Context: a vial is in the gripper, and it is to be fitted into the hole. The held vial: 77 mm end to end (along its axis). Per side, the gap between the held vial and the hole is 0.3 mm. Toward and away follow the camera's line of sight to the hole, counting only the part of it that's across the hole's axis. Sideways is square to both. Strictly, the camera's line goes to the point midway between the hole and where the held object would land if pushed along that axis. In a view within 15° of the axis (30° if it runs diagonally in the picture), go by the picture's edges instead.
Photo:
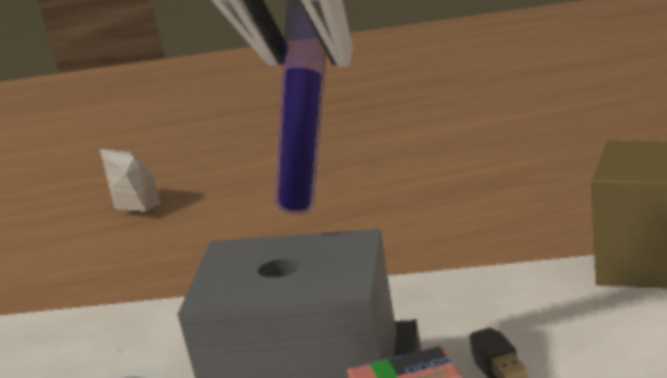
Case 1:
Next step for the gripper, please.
Tilt the vial's upper end 13 deg to the left and 9 deg away from the viewer, pivoting on its tip. Move the vial 8.0 mm to the left and 20.0 mm toward the viewer. Then slide it straight in.

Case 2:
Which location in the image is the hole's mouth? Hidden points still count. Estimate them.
(278, 268)

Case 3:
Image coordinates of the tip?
(294, 206)

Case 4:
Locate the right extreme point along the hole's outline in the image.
(300, 264)

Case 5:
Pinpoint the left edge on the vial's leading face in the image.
(276, 205)

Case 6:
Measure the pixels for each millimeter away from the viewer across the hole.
1.5

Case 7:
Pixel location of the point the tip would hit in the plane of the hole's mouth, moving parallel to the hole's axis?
(300, 236)
